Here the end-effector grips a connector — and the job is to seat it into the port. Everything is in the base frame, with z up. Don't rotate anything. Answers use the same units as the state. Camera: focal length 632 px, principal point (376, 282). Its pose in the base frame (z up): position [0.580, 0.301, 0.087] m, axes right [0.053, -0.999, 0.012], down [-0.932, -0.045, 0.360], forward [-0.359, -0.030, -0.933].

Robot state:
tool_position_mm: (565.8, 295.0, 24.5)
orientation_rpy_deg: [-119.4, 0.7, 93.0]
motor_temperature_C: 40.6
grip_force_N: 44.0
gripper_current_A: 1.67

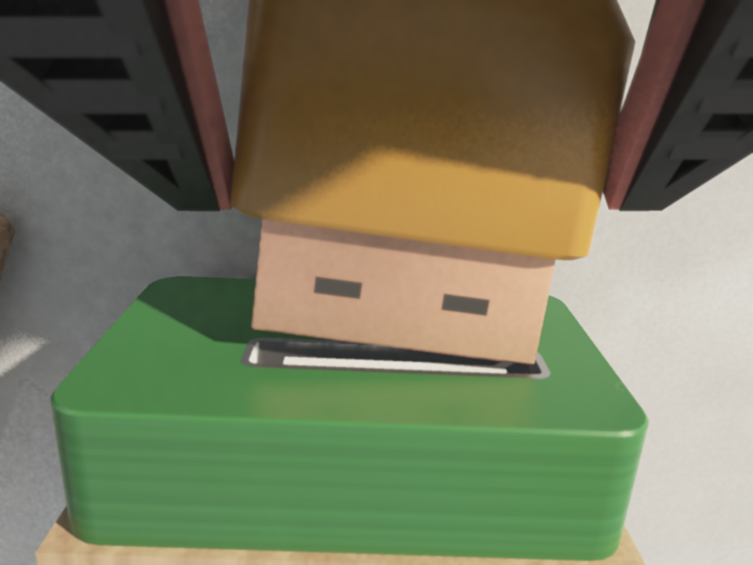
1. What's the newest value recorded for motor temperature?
40.6 C
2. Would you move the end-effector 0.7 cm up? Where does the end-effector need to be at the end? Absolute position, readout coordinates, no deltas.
(565.8, 295.0, 31.5)
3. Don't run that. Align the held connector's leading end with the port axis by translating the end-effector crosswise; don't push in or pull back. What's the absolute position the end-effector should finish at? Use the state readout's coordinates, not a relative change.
(565.8, 294.6, 24.9)
